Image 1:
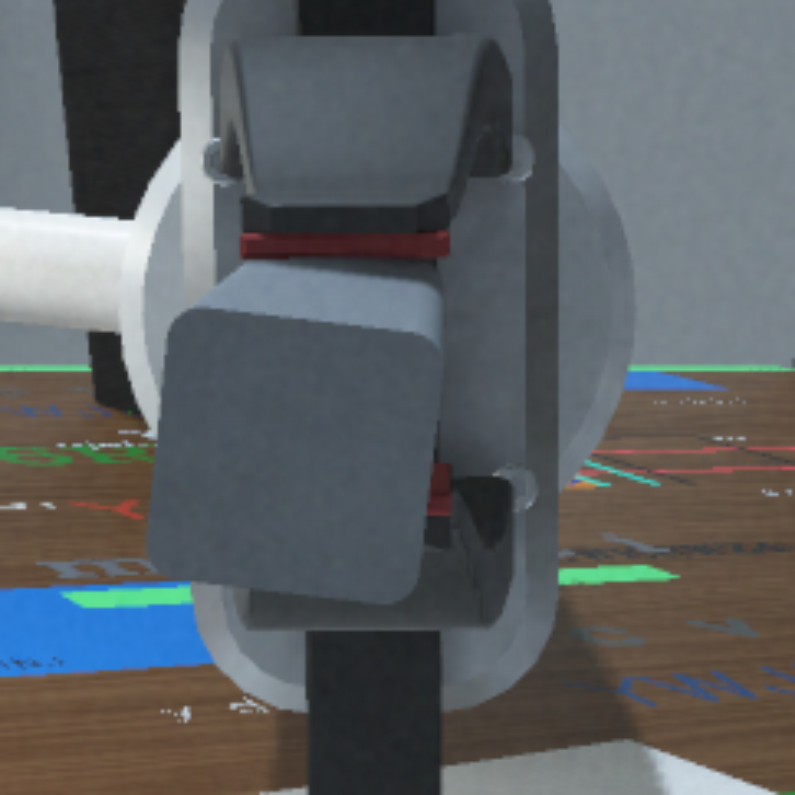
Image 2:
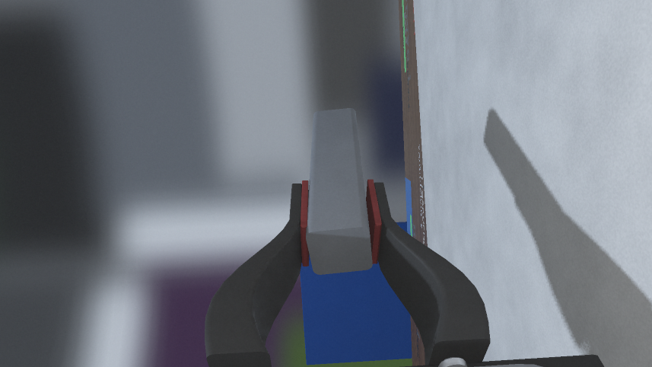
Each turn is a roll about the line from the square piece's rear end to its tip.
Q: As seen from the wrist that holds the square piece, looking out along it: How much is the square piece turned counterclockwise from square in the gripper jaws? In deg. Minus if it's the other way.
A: 7

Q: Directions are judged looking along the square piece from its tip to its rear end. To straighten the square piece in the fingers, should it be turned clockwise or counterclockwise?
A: counterclockwise
